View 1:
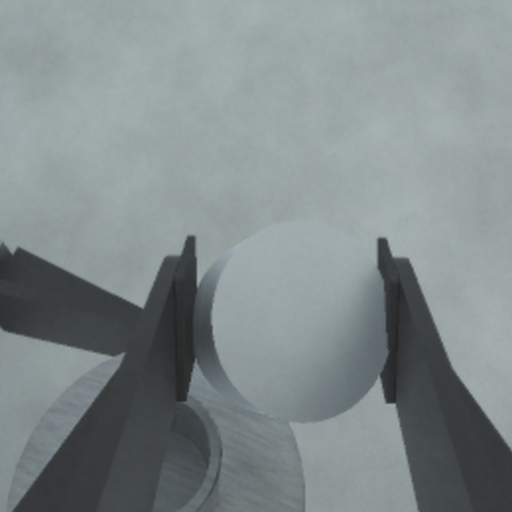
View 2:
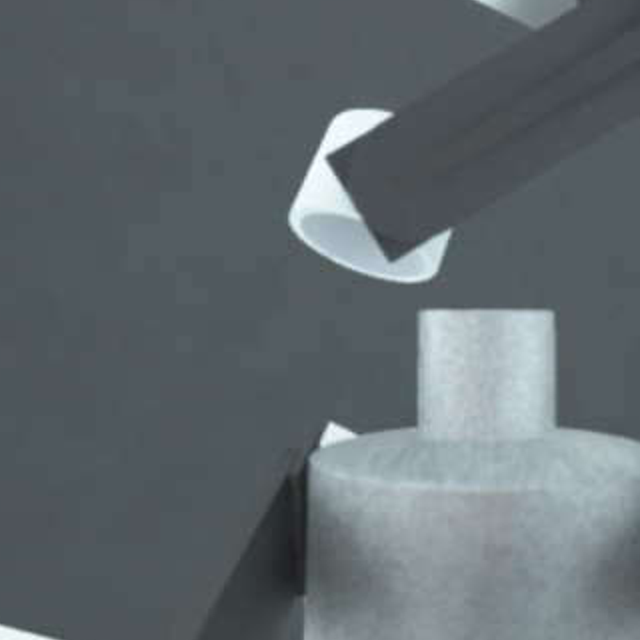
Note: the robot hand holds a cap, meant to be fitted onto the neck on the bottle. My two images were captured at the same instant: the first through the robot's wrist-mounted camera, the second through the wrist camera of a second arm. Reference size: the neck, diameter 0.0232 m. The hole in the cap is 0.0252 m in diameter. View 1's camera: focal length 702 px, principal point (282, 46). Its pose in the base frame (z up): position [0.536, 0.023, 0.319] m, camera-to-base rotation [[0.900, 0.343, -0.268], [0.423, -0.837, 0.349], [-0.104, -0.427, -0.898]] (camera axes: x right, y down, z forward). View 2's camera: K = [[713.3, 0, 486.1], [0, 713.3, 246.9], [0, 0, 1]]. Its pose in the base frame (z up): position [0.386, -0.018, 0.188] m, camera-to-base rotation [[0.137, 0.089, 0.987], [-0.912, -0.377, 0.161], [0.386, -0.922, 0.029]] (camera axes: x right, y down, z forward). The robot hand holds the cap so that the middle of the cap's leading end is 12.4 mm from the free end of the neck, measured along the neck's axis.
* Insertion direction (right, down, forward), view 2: [0.00, 0.99, -0.11]
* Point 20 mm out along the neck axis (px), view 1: (151, 414)
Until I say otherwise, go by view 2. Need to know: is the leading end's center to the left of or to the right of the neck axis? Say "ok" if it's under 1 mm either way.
Left
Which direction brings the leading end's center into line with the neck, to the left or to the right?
Right
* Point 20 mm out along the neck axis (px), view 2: (486, 196)
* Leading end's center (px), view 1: (269, 321)
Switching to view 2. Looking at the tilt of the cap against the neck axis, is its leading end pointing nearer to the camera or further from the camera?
Nearer
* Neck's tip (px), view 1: (155, 454)
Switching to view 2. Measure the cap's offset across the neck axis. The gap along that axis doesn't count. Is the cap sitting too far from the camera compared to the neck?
Yes
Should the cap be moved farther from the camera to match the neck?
No
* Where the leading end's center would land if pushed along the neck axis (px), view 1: (264, 349)
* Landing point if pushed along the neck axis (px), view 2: (361, 312)
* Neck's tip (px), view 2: (486, 311)
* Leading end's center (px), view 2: (362, 247)
